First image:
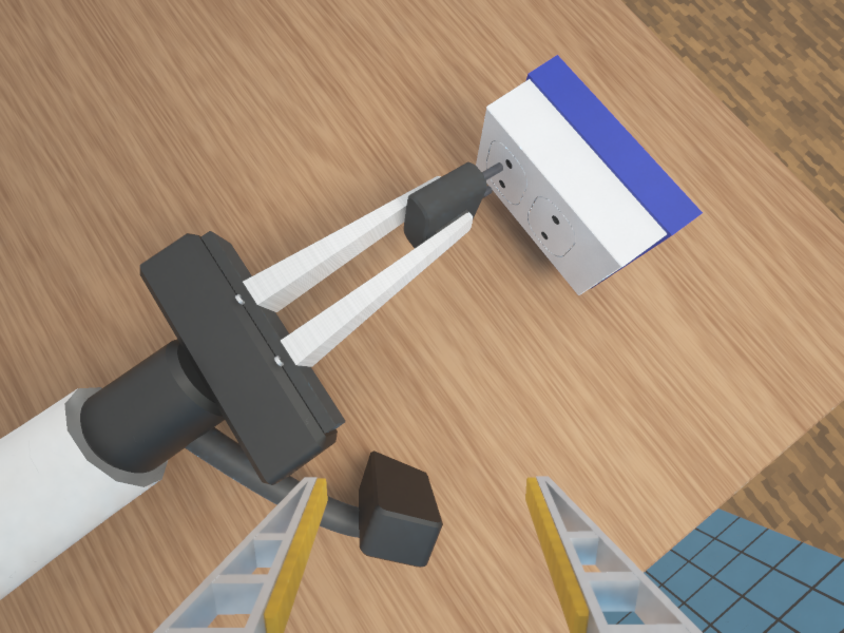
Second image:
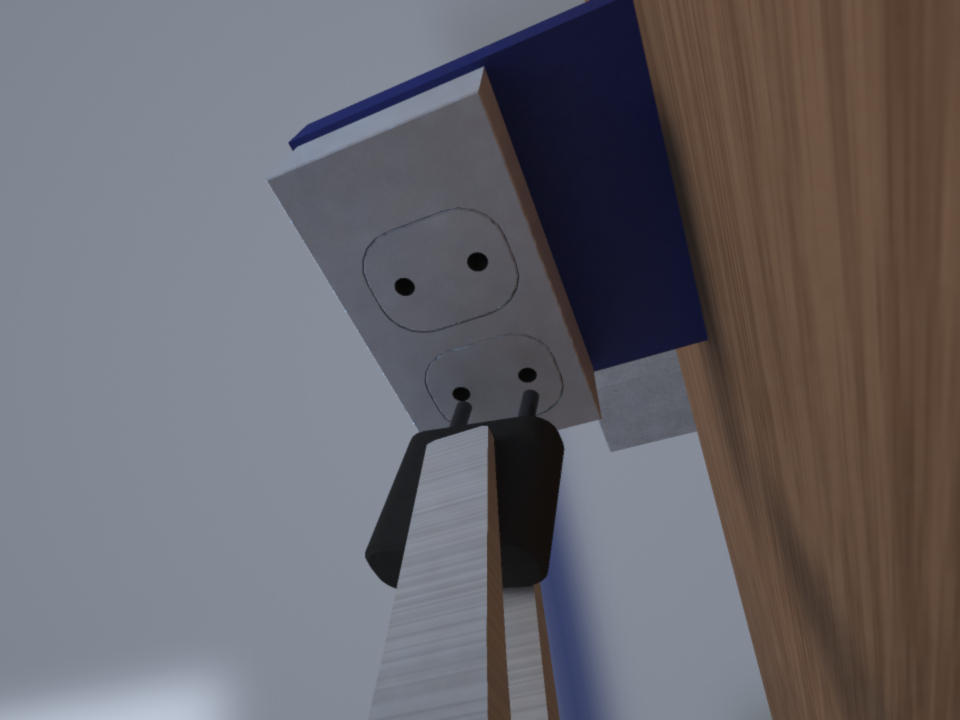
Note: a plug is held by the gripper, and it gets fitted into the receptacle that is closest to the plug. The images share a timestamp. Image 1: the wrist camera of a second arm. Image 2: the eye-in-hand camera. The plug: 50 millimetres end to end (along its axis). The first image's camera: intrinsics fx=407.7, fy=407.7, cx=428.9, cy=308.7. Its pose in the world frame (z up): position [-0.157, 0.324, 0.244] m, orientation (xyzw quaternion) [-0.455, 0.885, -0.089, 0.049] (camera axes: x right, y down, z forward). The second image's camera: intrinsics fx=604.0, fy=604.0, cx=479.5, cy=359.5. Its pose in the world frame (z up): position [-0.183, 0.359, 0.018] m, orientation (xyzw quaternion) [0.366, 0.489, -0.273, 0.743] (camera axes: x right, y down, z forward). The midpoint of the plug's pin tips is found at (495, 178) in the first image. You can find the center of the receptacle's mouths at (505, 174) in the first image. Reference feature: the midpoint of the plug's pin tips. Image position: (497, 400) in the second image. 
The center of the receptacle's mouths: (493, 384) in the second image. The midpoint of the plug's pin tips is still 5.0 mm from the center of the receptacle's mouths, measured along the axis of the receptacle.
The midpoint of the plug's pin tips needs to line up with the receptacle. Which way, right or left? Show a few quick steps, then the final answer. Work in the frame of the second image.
Tip at (497, 400), receptacle at (493, 384)
Gap along the axis ≈ 5.0 mm
Pushed straight in, it lands at (497, 388)
Its miss has a component of 4.0 px right
Scale that way ≈ 3.73 px/mm
Offset = 4.0 / 3.73 = 1.1 mm
=> Left
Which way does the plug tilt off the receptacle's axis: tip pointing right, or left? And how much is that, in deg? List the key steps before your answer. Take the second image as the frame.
Tip at (497, 400)
10 mm back along its center line: (490, 427)
If it were straight, that would be at (496, 425)
The difference has a component of 6.2 px left
At about 4.01 px/mm, that's 6.2 / 4.01 = 1.5 mm
Its rear end leans asin(1.5 / 10) = 9° that way, so its tip points right
=> Right, 9 degrees
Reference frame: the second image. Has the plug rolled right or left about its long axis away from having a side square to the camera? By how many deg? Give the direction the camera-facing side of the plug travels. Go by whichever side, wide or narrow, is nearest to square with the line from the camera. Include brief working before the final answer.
Across its tip, its midline runs from (457, 406) to (538, 393)
Square to the camera, that would run from (454, 388) to (540, 412)
So it's rolled about 32° left
=> Left, 32 degrees
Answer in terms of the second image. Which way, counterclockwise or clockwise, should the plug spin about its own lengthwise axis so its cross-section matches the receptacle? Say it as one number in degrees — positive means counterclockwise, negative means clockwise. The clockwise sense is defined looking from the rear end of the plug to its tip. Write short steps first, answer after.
Across its tip, its midline runs from (457, 406) to (538, 393)
Matched to the receptacle, that would run from (457, 406) to (538, 393)
So it's rolled about 0°
=> 0
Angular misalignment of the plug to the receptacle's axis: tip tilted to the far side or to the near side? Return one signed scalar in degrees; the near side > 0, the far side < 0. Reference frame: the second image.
3
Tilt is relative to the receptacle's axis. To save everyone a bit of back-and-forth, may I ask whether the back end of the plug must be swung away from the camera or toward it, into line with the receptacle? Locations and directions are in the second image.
Toward
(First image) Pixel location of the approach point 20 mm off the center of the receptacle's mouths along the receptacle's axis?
(473, 196)
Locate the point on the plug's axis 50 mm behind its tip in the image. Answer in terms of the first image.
(414, 226)
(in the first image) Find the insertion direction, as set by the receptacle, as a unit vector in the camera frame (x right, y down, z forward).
[0.81, -0.57, 0.11]
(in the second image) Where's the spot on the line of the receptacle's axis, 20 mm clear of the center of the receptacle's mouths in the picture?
(491, 435)
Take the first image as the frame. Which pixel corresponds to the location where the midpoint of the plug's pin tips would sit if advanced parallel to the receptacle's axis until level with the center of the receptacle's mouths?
(503, 172)
